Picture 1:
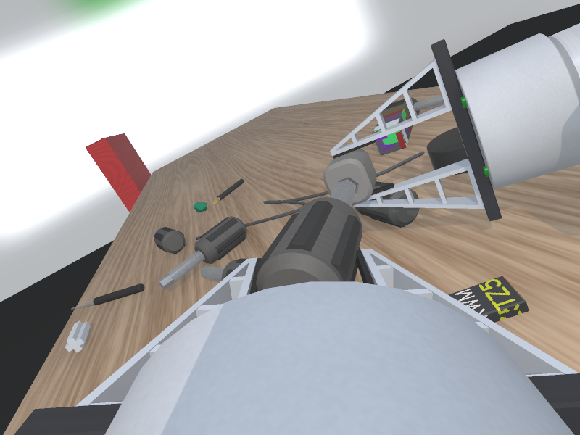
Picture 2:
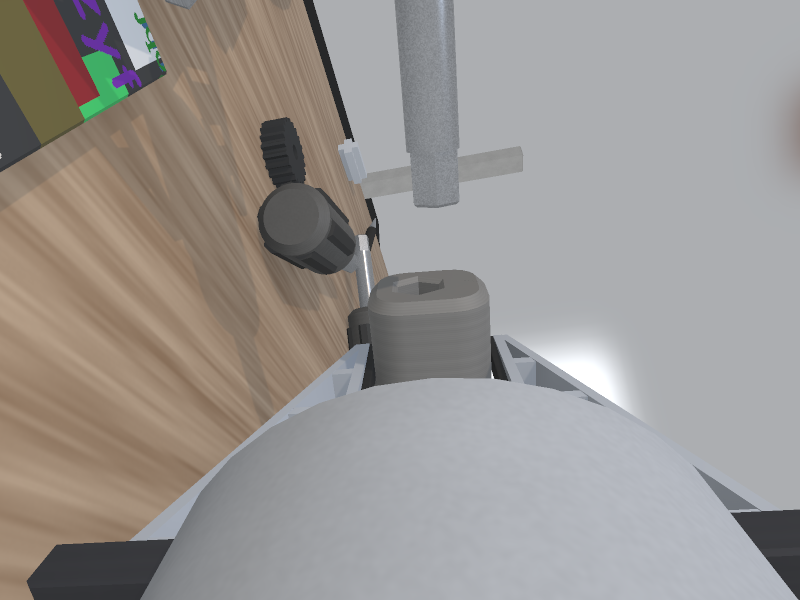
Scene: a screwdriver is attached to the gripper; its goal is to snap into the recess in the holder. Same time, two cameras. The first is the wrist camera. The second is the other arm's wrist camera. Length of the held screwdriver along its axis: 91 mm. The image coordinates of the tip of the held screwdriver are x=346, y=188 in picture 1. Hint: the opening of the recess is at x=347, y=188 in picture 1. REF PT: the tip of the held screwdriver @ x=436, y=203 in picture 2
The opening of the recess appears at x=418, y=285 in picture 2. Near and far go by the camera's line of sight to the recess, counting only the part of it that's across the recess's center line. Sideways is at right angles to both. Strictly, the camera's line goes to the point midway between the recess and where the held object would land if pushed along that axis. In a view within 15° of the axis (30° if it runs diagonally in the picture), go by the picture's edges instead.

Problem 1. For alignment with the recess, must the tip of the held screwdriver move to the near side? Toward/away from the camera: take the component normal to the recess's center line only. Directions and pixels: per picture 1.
No

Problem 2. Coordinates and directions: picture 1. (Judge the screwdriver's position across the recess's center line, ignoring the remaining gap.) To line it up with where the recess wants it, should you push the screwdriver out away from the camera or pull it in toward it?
Push out

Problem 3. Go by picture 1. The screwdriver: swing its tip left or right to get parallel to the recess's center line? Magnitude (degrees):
Right, 0.9°

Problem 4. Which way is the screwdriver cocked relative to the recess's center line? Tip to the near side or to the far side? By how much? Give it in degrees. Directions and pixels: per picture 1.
Far side, 1.1°

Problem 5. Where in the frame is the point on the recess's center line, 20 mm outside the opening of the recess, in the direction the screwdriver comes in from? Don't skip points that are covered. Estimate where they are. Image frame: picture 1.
x=340, y=202

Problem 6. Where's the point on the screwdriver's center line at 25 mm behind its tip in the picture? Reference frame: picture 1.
x=337, y=207

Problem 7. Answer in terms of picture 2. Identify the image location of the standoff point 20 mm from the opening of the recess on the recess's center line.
x=410, y=190

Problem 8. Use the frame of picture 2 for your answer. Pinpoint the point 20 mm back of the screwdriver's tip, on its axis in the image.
x=429, y=91

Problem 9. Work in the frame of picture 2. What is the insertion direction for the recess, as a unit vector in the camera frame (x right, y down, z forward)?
[0.09, 0.93, 0.35]

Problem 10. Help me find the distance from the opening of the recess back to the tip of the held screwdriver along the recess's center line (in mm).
17.8 mm

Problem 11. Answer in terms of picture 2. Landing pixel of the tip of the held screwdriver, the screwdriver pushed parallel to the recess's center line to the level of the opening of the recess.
x=441, y=290

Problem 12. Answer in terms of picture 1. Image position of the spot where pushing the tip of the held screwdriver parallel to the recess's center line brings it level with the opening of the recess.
x=352, y=177

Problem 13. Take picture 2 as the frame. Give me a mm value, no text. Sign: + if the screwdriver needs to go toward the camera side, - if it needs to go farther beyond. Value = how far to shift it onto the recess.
-4.7

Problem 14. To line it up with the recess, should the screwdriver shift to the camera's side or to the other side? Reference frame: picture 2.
the other side

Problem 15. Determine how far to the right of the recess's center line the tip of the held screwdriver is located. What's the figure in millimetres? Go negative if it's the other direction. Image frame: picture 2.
4.8

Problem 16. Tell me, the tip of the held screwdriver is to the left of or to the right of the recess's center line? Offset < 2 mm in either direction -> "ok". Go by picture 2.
Right
